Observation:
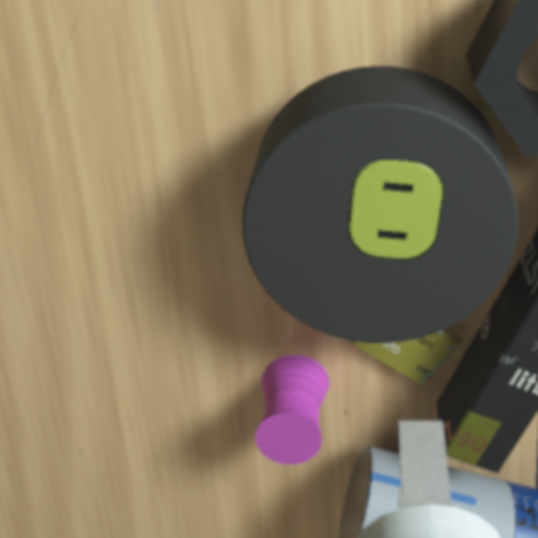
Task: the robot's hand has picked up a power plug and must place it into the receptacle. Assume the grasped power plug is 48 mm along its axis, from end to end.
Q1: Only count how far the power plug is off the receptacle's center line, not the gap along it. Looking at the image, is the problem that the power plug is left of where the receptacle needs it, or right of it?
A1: It's right of it.

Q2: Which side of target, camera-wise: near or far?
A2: Near.

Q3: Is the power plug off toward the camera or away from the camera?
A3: toward the camera

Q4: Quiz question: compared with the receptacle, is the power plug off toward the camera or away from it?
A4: Toward it

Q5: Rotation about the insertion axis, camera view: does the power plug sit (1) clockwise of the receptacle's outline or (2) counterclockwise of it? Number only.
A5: 2
